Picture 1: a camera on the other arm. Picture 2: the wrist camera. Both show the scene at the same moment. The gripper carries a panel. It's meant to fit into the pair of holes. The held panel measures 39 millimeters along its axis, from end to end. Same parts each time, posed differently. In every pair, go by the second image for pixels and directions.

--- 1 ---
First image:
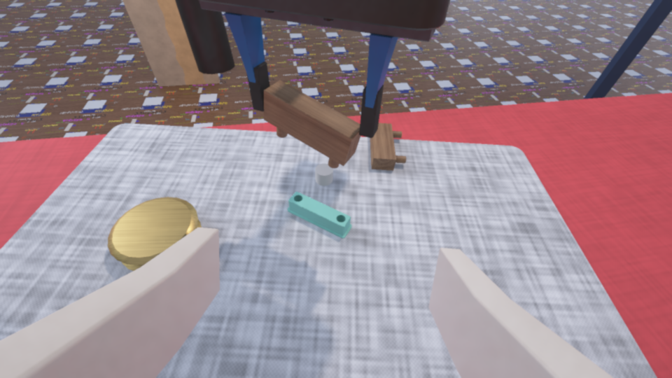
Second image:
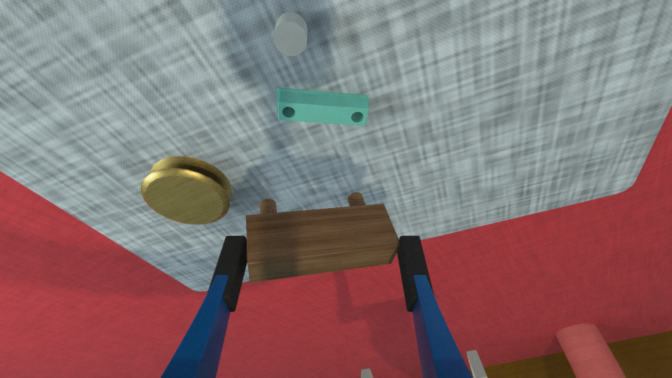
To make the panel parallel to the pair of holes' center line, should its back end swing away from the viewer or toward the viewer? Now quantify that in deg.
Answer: Toward, 1.2 degrees
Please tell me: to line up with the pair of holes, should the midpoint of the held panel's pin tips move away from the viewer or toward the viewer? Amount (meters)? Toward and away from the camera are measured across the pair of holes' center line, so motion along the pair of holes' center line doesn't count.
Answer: Toward, 0.0058 m
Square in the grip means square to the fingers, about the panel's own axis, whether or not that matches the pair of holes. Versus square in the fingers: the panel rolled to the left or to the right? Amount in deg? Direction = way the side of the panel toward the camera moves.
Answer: Right, 7.8 degrees
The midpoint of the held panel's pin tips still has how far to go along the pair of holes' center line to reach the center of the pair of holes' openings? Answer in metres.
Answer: 0.0739 m

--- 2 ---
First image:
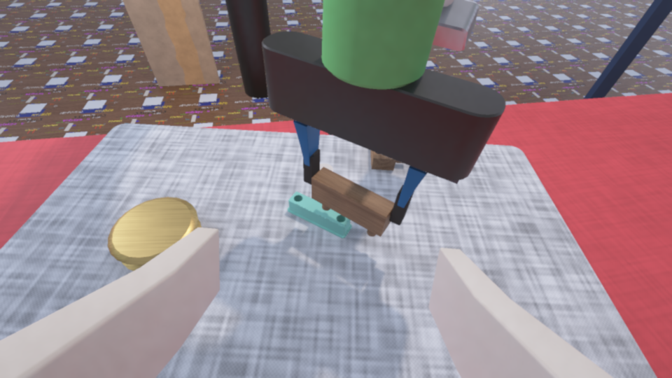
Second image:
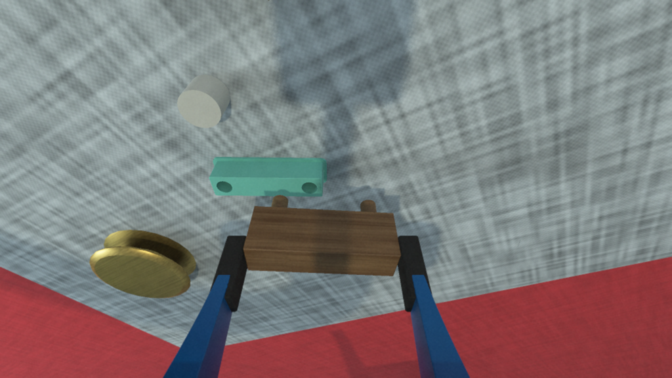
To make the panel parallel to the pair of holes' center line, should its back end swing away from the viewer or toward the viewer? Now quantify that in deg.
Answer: Away, 0.7 degrees
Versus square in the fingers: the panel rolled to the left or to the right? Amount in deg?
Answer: Right, 4.3 degrees
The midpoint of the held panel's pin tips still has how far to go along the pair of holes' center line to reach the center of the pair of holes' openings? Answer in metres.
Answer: 0.0078 m
